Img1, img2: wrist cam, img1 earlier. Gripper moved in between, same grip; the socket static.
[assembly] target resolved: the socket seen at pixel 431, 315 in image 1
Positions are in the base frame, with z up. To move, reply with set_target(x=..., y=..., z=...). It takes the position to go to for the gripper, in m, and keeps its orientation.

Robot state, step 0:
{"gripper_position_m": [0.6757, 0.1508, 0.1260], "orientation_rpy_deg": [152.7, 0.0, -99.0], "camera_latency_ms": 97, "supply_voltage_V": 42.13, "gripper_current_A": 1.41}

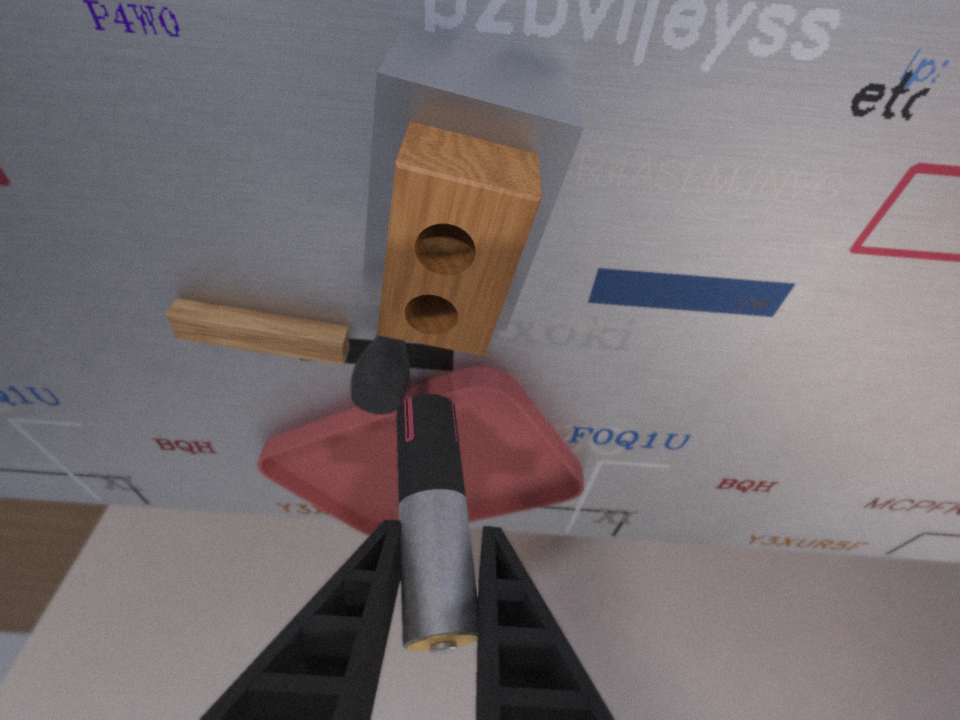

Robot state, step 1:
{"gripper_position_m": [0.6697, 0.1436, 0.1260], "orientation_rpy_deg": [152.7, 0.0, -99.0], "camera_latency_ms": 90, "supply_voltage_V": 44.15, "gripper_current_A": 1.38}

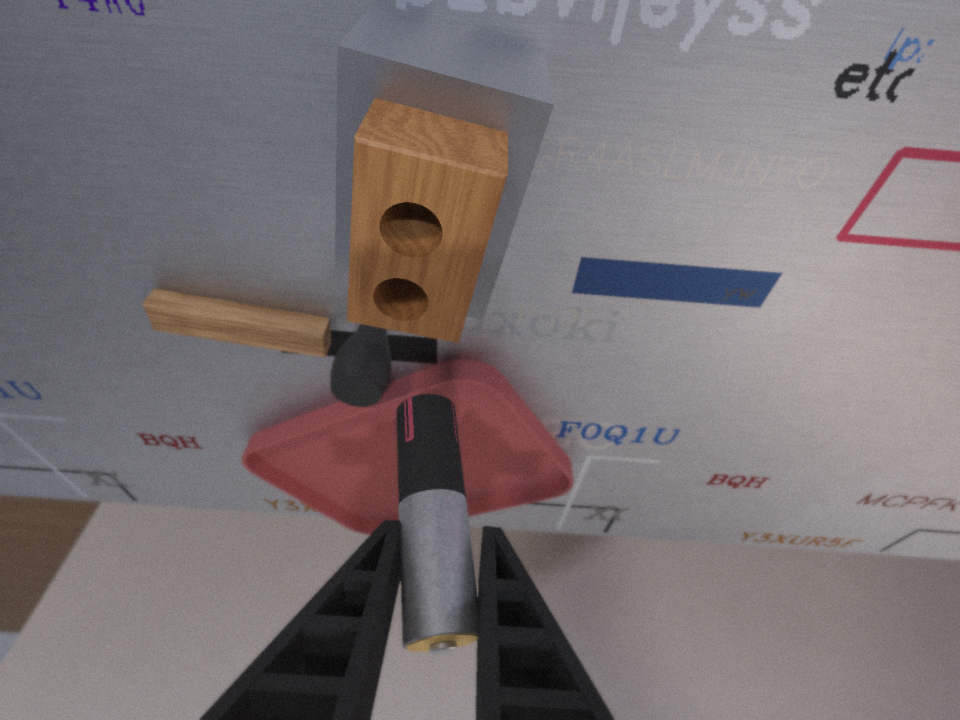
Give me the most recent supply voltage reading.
44.15 V
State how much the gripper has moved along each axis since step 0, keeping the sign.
[-0.0060, -0.0072, 0.0000]
